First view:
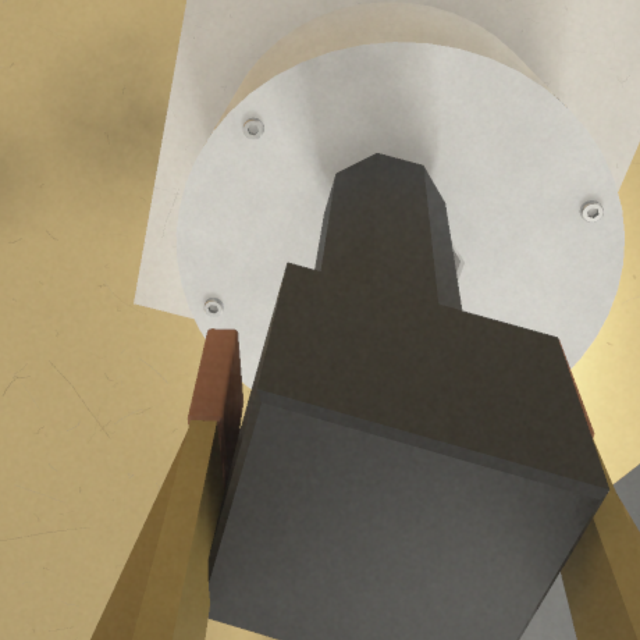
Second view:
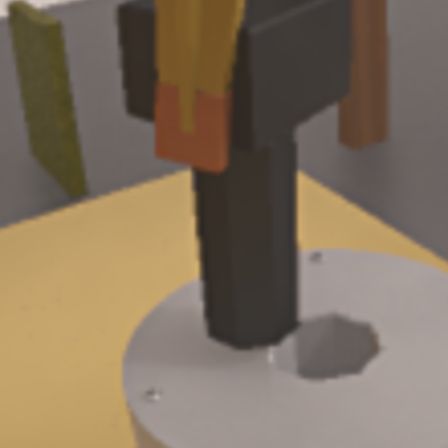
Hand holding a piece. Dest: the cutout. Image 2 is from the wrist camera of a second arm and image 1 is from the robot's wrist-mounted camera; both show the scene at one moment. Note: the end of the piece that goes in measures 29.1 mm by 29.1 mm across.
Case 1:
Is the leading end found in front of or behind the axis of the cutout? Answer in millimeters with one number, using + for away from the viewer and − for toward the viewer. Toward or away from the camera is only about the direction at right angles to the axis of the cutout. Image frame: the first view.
-22.7
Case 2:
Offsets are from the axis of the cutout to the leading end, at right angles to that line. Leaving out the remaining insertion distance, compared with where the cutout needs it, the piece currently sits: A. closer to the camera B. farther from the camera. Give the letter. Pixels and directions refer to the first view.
A
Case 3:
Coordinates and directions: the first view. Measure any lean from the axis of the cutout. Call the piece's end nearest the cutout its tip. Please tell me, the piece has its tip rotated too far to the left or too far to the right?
Too far to the right.
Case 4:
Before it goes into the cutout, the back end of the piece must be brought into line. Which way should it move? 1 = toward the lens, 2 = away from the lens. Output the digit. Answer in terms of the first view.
1
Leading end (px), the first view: (383, 208)
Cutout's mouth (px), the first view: (395, 269)
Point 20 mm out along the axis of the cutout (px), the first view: (399, 306)
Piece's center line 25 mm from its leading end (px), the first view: (383, 256)
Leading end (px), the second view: (251, 320)
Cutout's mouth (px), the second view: (324, 344)
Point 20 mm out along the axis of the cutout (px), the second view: (321, 291)
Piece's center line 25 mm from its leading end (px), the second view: (247, 253)
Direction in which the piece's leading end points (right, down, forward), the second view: [-0.02, 0.84, 0.53]
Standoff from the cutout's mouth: 8.3 mm
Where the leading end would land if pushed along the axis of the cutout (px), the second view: (253, 341)
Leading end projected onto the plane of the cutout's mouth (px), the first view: (382, 195)
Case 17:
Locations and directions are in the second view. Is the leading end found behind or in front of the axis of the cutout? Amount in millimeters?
5.1 mm behind
